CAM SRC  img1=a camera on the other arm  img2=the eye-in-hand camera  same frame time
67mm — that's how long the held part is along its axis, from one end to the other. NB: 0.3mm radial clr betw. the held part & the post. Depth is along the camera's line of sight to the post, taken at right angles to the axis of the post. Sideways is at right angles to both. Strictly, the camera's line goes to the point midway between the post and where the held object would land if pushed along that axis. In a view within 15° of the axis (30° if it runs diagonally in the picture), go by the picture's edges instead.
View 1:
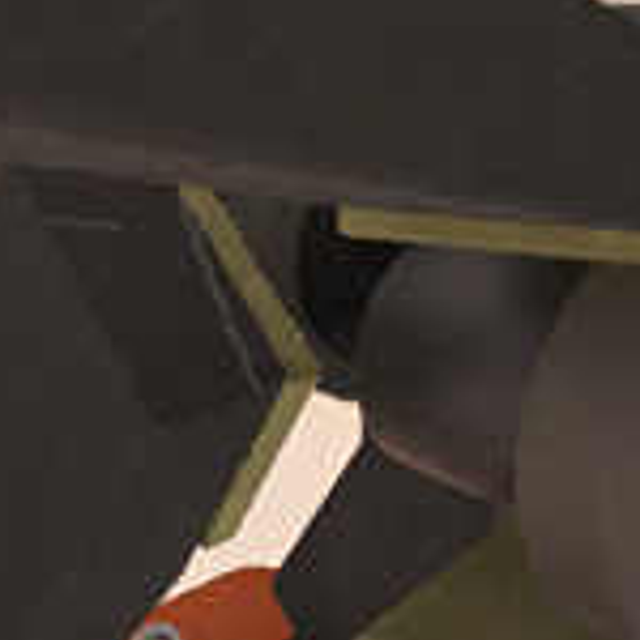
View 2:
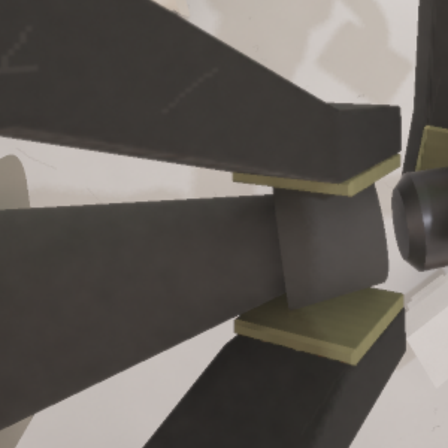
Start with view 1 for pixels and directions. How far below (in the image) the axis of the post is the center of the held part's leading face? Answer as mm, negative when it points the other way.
-4.3
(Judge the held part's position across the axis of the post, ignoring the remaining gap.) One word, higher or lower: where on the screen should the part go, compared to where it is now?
lower
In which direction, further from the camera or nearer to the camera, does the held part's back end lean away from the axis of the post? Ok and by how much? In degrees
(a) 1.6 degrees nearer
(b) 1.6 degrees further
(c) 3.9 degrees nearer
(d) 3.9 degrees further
d
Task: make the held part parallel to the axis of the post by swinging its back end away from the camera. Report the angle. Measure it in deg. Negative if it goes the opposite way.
-3.9
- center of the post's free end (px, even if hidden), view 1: [445, 331]
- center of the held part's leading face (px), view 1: [413, 242]
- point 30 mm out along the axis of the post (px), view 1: [207, 251]
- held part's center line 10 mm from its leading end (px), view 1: [337, 219]
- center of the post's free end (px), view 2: [399, 223]
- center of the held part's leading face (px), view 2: [372, 217]
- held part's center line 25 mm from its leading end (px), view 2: [211, 259]
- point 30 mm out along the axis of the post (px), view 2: [195, 261]
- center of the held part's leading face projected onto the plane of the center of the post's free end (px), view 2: [392, 214]
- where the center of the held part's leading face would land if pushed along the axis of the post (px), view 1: [445, 251]
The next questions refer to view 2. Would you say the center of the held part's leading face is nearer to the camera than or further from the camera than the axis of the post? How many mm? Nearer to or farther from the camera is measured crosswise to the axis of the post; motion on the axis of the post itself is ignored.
4.6 mm further
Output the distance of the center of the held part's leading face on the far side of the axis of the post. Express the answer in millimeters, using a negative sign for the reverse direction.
4.6
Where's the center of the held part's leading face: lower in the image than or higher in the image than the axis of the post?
higher
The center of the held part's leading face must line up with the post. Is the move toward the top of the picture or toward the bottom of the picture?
down
